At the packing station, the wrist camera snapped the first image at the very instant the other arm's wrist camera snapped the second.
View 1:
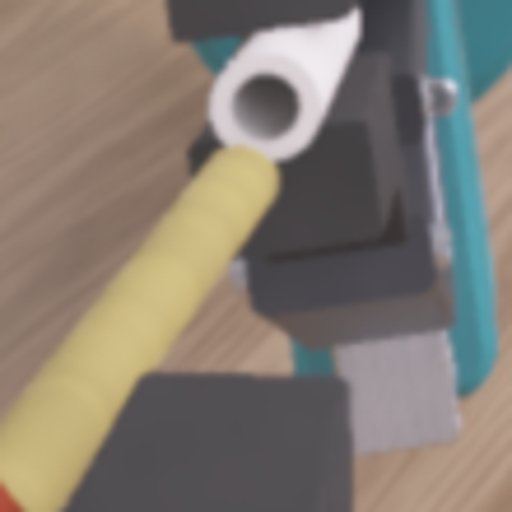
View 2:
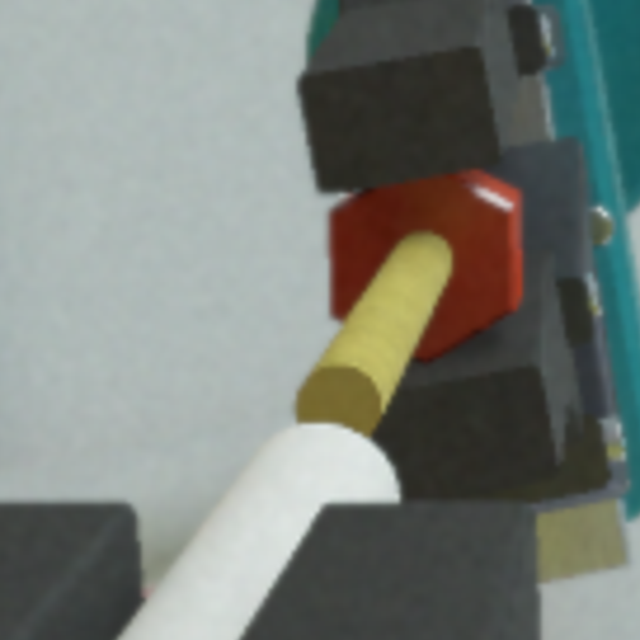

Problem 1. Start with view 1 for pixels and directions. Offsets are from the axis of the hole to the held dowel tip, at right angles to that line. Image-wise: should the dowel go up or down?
Up

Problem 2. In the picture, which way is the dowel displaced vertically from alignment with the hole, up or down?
Down

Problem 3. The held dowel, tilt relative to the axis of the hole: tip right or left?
Right

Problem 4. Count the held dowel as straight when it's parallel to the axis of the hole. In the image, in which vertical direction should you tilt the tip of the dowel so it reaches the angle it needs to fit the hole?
Down

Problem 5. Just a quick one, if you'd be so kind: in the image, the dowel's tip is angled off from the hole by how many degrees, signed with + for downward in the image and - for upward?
-9°
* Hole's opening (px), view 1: (266, 106)
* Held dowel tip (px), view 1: (241, 179)
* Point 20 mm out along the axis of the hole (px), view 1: (236, 153)
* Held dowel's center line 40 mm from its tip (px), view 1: (31, 460)
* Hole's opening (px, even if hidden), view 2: (321, 496)
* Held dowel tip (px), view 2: (338, 406)
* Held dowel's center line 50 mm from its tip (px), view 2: (417, 270)
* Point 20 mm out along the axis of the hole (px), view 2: (411, 353)
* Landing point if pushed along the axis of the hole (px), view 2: (267, 509)
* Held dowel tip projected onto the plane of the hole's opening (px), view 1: (261, 145)

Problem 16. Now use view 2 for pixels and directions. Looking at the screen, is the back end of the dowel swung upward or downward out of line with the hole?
downward

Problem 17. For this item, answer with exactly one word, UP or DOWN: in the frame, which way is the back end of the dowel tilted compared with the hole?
DOWN
